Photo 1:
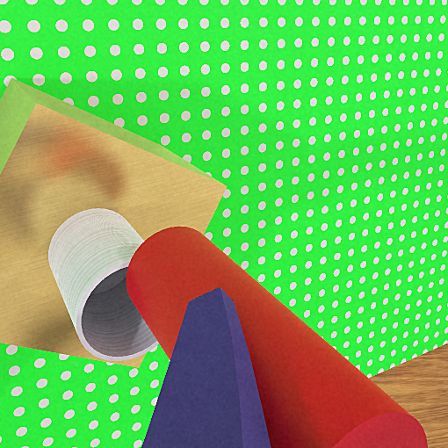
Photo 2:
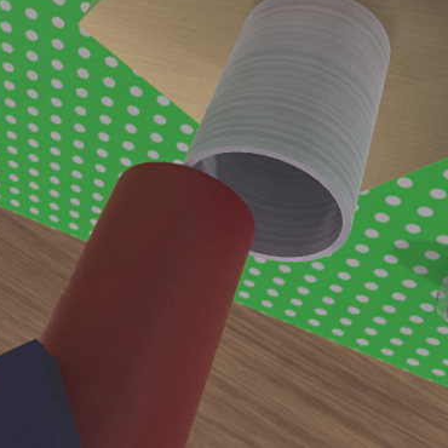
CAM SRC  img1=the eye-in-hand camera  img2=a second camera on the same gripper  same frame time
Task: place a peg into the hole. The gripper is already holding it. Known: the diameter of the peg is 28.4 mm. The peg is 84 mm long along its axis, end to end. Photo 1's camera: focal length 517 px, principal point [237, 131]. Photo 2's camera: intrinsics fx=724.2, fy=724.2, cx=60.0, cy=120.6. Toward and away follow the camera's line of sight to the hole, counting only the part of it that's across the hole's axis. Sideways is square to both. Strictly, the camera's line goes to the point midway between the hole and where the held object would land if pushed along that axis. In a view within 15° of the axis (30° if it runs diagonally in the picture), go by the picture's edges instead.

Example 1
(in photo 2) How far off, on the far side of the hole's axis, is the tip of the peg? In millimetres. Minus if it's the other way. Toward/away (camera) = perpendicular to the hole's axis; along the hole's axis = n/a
10
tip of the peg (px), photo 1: [172, 271]
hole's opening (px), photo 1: [131, 311]
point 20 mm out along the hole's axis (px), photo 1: [154, 349]
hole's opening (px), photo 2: [259, 207]
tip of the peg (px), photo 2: [183, 211]
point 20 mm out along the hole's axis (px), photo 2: [228, 298]
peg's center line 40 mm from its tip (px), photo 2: [106, 397]
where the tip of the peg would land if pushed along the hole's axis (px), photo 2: [183, 210]
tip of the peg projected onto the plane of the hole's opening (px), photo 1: [171, 271]

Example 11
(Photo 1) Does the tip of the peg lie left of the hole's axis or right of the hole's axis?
right

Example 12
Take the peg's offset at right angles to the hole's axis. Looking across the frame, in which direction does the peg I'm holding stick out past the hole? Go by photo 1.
To the right.

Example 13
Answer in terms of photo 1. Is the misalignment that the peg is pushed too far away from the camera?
No

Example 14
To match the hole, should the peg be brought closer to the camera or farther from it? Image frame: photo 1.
Farther
